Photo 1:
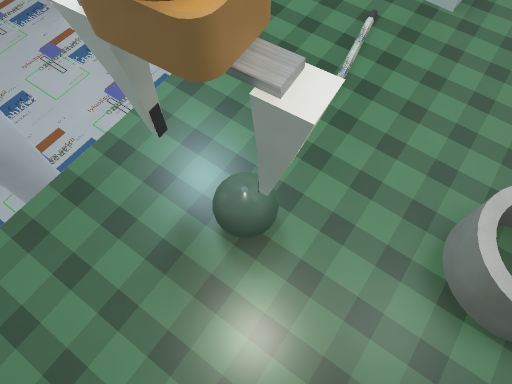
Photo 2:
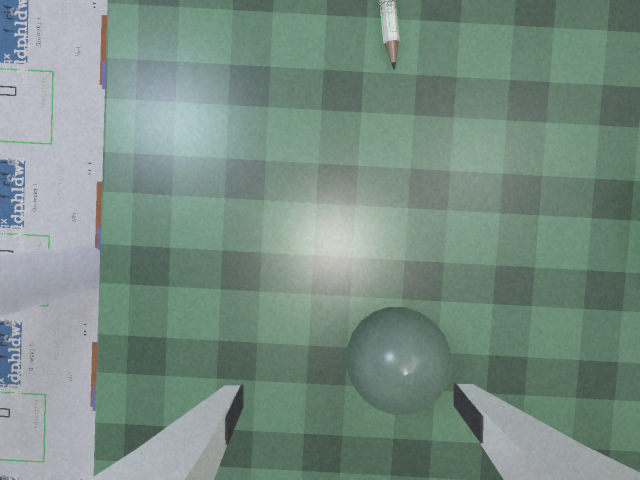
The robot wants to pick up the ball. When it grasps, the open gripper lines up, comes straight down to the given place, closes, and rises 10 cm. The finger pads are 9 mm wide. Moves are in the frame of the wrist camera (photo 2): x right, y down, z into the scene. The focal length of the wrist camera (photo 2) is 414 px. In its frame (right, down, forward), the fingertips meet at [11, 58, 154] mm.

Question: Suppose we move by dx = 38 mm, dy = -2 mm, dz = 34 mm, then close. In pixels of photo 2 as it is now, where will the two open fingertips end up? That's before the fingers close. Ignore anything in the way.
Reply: [341, 362] and [513, 361]

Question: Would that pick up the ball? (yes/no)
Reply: yes

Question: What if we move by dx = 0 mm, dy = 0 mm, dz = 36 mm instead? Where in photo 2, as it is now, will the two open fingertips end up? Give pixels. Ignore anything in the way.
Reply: [258, 365] and [427, 364]

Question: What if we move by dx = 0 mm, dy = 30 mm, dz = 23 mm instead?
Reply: [253, 446] and [436, 445]

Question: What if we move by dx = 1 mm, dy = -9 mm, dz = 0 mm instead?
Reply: [245, 372] and [454, 370]
